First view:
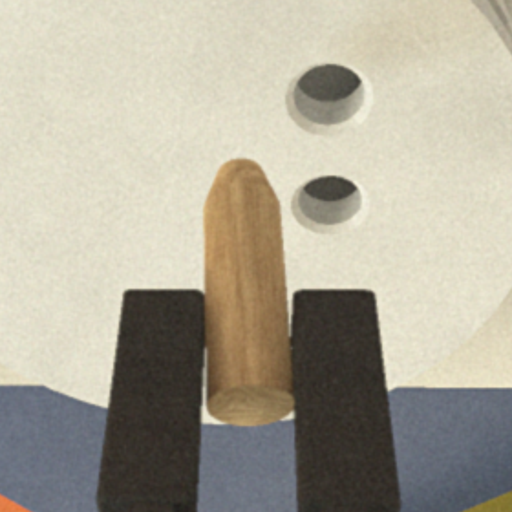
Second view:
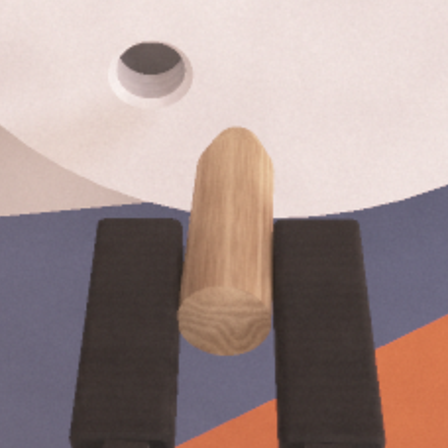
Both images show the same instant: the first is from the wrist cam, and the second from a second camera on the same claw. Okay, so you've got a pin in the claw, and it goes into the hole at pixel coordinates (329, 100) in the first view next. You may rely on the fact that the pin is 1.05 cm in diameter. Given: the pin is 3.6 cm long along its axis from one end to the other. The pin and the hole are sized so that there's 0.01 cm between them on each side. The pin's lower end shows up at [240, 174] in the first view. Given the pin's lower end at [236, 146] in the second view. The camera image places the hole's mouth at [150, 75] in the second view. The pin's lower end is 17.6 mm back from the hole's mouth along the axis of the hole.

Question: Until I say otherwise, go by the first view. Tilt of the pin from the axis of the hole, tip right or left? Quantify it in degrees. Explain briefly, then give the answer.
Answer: Tip at [240, 174]
30 mm back along its center line: [248, 361]
If it were straight, that would be at [222, 337]
The difference has a component of 26.2 px right
At about 8.42 px/mm, that's 26.2 / 8.42 = 3.1 mm
Its tail end leans asin(3.1 / 30) = 6° that way, so its tip points left
Final answer: left, 6°
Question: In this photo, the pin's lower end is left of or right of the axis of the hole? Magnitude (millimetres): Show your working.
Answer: Tip at [240, 174], hole at [329, 100]
Gap along the axis ≈ 17.6 mm
Pushed straight in, it lands at [248, 100]
Its miss has a component of 80.8 px left
Scale that way ≈ 6.67 px/mm
Offset = 80.8 / 6.67 = 12.1 mm
Final answer: left, 12.1 mm
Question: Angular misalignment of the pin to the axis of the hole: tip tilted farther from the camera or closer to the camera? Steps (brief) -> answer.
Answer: If it were straight, the pin would be seen about 39° from end-on
It's seen about 48° from end-on
Its tail end leans 48 - 39 = 9° farther from the camera, so its tip points closer to the camera
Final answer: closer
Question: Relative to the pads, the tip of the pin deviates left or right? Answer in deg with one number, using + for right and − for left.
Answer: -3
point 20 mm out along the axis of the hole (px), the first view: [328, 186]
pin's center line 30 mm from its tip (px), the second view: [226, 285]
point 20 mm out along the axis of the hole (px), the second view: [150, 163]
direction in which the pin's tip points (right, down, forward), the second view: [0.09, -0.64, 0.77]
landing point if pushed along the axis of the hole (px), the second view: [229, 70]
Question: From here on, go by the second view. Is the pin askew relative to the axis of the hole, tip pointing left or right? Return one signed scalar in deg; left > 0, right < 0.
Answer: -6
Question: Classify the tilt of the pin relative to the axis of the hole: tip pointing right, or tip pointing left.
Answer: right
